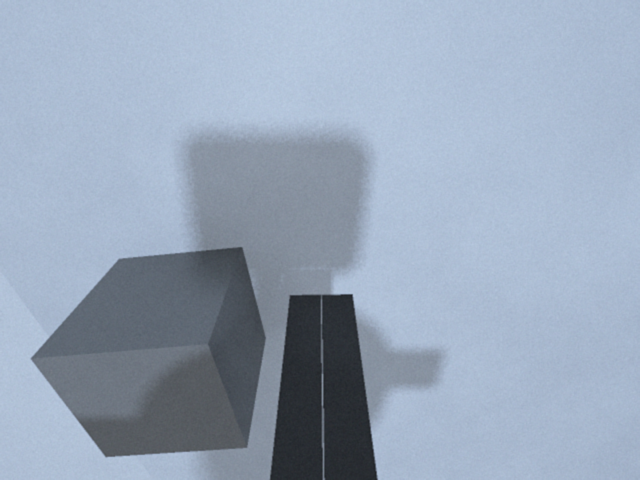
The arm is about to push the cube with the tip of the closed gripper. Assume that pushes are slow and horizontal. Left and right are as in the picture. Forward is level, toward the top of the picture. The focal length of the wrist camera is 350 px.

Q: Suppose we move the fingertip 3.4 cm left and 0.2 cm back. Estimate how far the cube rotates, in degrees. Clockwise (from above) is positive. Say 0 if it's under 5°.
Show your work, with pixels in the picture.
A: The push goes from [321, 313] to [186, 318].
In the picture, it goes mostly left.
The center of mass is at [178, 345]. Projected to the push's height, it's at [165, 373].
The push's line passes above the center of mass.
Pushing left, above the center of mass, turns it counterclockwise.
Answer: -22
